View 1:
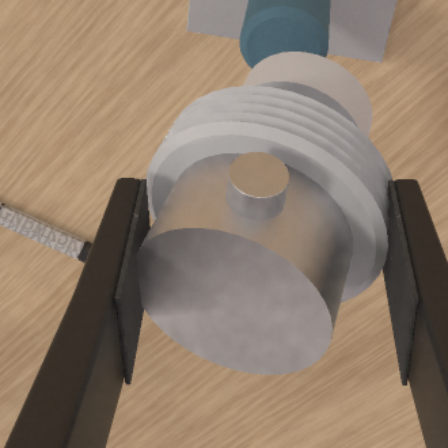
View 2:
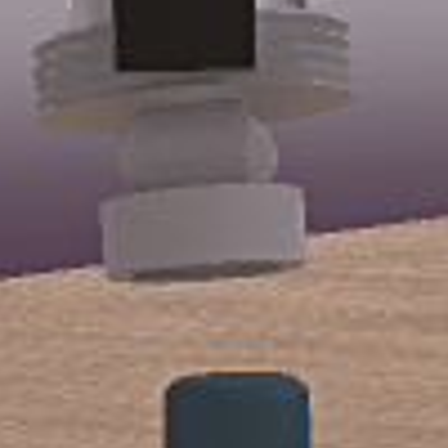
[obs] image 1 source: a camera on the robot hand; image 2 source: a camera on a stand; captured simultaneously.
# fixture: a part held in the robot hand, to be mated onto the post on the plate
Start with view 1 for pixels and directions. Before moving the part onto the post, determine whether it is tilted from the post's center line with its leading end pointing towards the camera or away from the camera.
towards

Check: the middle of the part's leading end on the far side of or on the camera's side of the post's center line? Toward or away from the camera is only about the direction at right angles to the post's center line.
far side

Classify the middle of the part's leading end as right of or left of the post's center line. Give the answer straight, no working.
right

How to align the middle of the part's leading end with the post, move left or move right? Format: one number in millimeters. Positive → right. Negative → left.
-7

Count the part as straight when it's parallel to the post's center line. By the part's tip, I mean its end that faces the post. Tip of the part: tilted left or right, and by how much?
Right by 11°

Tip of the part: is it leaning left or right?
Right.
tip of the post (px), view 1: (283, 49)
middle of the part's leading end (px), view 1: (306, 105)
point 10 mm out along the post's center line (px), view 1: (279, 74)
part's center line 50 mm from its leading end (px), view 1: (229, 302)
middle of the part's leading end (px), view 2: (206, 271)
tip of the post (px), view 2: (235, 378)
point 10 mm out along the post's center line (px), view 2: (233, 309)
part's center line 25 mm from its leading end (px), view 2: (193, 96)
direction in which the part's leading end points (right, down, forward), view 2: [0.06, 0.99, -0.10]
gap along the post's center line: 16 mm
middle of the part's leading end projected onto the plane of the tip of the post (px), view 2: (210, 385)
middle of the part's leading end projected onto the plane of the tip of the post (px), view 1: (310, 63)

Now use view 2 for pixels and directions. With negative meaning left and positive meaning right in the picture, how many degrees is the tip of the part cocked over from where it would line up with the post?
2°

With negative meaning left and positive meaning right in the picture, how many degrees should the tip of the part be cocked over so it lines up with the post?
-2°
